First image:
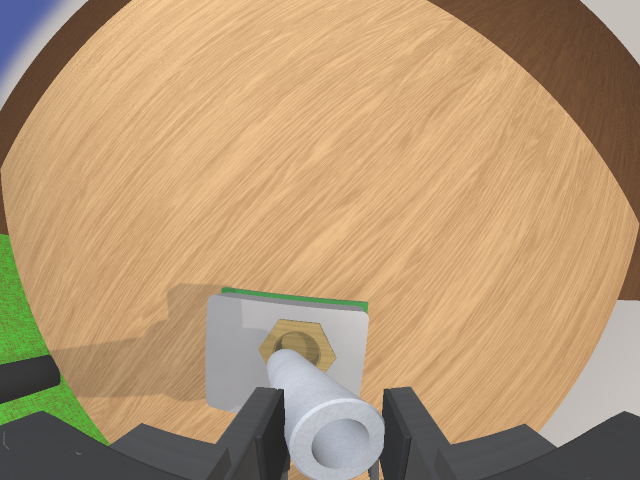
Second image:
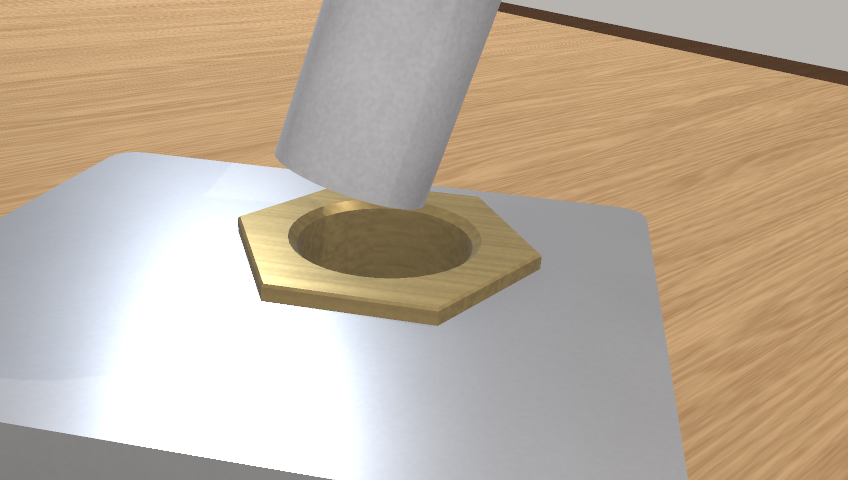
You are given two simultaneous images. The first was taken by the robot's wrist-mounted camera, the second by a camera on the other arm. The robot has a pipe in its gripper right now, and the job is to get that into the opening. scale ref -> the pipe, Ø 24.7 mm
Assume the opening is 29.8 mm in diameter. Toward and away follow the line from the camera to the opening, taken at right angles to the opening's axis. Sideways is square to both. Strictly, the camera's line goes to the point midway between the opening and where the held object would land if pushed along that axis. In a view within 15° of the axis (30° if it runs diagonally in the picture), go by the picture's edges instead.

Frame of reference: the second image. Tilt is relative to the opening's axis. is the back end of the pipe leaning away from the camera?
yes
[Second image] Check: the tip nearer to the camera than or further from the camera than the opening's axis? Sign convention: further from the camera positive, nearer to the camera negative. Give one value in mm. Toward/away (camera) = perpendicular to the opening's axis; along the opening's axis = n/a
-4.7
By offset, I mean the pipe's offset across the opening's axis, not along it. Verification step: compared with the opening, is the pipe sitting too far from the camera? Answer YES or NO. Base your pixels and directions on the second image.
NO
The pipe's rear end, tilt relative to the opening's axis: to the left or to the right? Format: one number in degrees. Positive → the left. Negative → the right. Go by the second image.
-18
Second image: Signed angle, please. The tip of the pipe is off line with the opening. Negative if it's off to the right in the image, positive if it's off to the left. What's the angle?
18°
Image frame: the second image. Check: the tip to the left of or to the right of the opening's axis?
left
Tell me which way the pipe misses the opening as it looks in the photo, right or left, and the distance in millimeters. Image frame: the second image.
Left, 5.8 millimeters
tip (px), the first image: (286, 367)
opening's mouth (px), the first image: (296, 354)
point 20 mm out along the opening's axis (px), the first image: (292, 364)
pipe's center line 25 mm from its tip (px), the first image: (291, 375)
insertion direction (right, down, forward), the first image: [0.05, 0.12, 0.99]
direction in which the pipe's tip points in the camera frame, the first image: [-0.23, 0.28, 0.93]
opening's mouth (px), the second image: (385, 234)
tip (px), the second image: (351, 177)
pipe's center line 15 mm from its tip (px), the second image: (382, 86)
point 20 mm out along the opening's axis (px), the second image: (389, 119)
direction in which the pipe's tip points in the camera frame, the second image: [-0.35, 0.90, 0.26]
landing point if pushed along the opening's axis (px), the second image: (350, 245)
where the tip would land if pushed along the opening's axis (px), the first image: (289, 361)
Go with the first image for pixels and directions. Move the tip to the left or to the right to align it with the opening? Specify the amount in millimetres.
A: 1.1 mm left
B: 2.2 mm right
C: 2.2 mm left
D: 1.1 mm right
B
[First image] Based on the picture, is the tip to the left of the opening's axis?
yes
